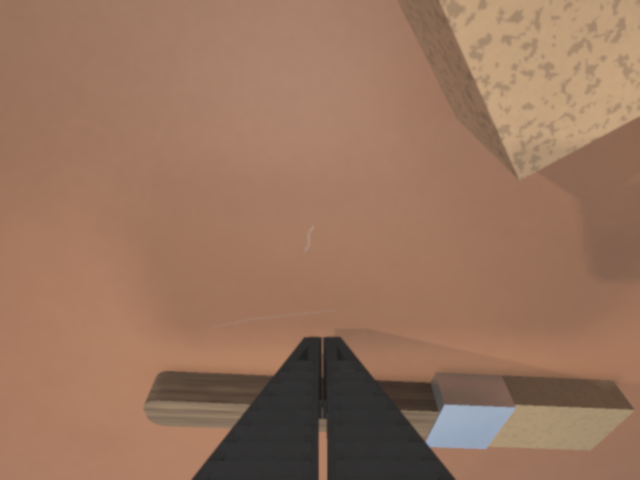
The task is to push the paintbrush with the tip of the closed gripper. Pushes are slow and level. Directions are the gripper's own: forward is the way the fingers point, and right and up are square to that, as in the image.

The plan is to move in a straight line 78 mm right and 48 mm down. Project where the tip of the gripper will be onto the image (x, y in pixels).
(517, 422)

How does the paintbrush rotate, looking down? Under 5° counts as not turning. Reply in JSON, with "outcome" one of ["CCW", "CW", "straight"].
{"outcome": "CW"}

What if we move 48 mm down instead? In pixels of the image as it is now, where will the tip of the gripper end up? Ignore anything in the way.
(322, 423)

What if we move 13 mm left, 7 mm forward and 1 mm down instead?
(284, 331)

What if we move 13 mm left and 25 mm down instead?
(286, 390)

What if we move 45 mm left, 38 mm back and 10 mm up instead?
(117, 460)

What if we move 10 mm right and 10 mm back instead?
(355, 375)

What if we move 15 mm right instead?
(370, 346)

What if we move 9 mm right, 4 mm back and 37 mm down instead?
(347, 418)
